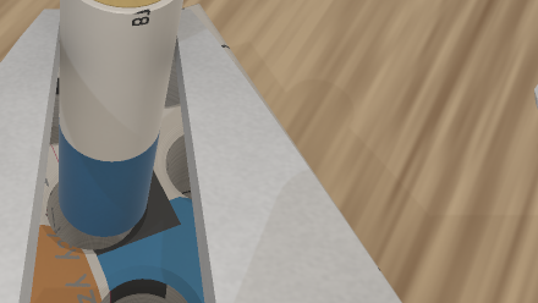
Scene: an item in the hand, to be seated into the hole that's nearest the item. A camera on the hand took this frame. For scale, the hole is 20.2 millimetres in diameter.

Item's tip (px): (102, 196)
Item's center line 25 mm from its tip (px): (109, 126)
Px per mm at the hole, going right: 4.6
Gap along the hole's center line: 8.3 mm
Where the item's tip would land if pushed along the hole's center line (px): (103, 216)
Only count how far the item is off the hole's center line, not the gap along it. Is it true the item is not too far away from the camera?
Yes
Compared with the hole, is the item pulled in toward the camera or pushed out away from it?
Pulled in
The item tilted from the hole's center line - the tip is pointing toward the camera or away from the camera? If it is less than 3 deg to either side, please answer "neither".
neither
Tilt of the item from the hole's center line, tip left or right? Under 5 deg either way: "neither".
neither
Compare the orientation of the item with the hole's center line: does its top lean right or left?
Right
